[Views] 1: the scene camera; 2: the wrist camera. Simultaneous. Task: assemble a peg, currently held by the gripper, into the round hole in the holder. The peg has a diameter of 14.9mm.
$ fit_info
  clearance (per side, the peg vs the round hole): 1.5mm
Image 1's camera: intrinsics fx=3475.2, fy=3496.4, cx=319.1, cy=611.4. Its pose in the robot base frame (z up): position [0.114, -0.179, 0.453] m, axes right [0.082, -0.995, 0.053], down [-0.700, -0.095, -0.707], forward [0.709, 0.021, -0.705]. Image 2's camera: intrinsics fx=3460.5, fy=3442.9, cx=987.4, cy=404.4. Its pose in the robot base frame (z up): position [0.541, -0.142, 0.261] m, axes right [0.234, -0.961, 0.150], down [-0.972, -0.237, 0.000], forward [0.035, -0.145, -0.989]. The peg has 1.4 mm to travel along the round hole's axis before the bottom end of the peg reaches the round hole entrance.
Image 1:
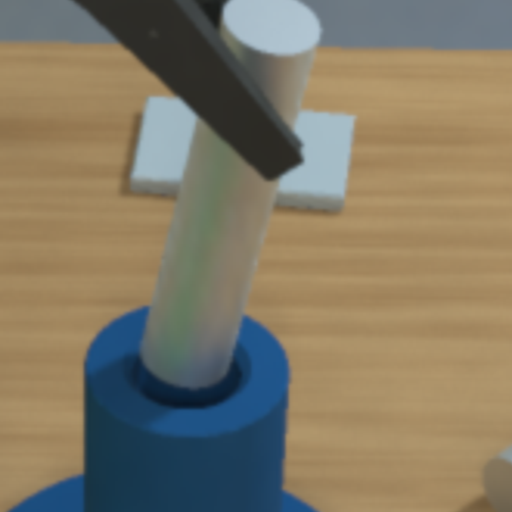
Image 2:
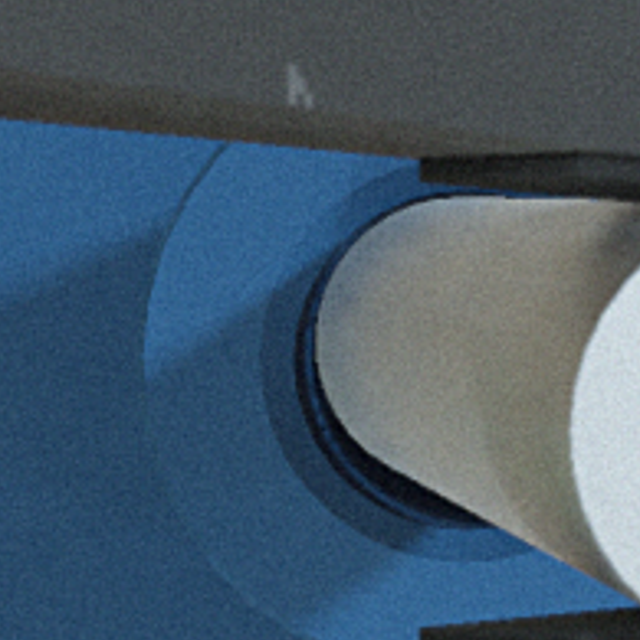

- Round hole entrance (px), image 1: (187, 366)
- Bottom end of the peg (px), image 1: (184, 355)
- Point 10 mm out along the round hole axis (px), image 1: (188, 319)
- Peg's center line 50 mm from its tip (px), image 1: (246, 120)
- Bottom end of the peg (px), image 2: (461, 341)
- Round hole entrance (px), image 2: (467, 360)
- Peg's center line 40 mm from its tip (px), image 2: (617, 382)
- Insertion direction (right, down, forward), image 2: [-0.15, 0.00, 0.99]
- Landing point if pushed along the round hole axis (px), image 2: (461, 341)
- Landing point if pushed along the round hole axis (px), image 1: (184, 362)
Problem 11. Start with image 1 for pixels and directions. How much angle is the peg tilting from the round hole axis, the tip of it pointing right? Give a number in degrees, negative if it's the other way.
-10
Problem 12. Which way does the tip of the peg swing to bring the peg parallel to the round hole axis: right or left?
Right
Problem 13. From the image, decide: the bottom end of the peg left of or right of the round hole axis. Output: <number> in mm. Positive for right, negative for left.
-0.4
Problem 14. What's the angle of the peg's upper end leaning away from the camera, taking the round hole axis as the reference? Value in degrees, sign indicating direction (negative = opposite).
-2
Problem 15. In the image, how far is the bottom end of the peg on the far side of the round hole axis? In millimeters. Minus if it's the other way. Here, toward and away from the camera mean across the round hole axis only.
0.9
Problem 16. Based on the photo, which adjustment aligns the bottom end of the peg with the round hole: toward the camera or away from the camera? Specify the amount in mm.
Toward, 0.9 mm
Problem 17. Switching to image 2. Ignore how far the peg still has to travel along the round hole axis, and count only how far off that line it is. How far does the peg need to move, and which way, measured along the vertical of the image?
1.0 mm toward the bottom
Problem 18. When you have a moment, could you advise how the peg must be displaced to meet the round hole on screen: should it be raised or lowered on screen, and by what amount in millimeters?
Lowered, 1.0 mm
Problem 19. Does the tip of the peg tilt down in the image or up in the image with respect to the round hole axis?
Up
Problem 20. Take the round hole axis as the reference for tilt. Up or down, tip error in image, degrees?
Up 3°
